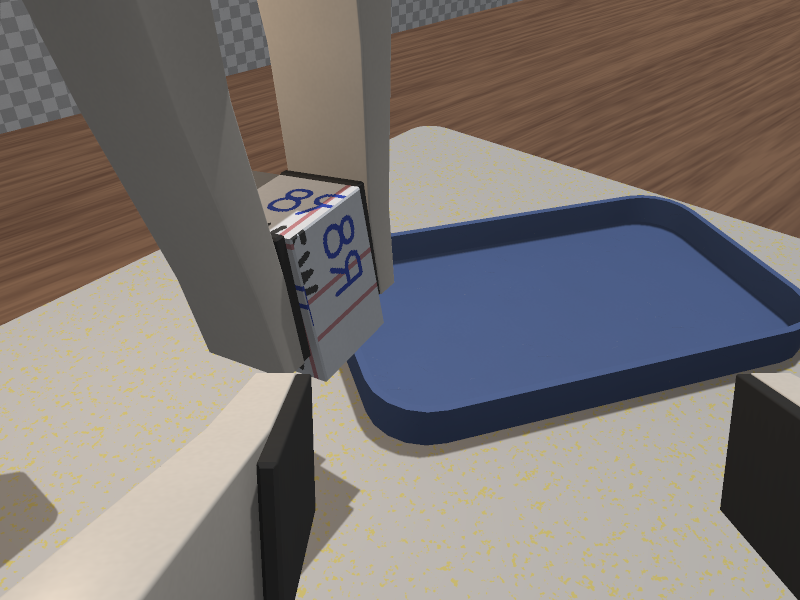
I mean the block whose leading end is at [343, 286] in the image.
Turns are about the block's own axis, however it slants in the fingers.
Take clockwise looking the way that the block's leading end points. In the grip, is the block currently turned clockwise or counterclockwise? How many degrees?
clockwise, 2°
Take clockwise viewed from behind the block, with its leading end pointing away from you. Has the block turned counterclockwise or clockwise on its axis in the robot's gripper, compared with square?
clockwise
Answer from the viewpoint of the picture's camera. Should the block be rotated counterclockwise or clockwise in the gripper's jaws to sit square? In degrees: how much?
clockwise, 2°
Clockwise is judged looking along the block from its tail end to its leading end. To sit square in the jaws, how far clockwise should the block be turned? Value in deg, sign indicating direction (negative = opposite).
-2
